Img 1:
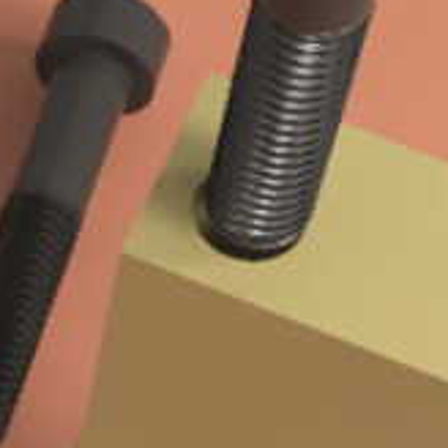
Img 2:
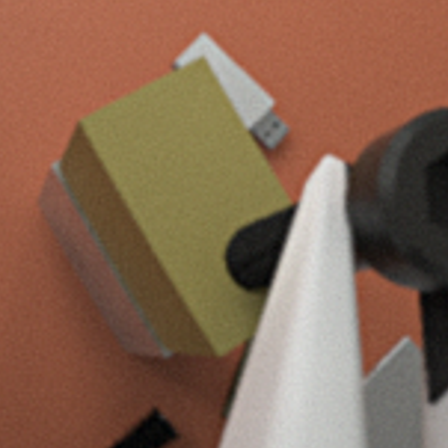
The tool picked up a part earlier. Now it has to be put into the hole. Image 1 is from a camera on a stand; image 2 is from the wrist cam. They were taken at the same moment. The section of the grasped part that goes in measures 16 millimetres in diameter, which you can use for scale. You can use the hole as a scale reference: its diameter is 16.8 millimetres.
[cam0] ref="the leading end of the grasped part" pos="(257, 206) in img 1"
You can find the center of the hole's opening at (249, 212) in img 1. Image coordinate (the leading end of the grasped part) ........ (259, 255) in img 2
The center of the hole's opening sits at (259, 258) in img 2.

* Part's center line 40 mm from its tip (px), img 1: (303, 35)
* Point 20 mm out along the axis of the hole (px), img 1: (271, 131)
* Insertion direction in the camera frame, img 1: [0.00, 0.42, 0.91]
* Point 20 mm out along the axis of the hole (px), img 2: (286, 251)
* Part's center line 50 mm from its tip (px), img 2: (337, 232)
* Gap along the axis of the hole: 1.9 mm
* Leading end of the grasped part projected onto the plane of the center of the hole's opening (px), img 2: (257, 255)
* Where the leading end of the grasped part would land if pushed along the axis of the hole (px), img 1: (255, 213)
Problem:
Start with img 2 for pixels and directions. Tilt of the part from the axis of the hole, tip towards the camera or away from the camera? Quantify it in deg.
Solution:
0°
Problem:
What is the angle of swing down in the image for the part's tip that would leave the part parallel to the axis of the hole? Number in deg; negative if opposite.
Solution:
0
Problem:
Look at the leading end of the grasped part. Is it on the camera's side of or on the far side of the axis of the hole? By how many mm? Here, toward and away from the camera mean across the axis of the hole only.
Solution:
Camera's side, 0.4 mm
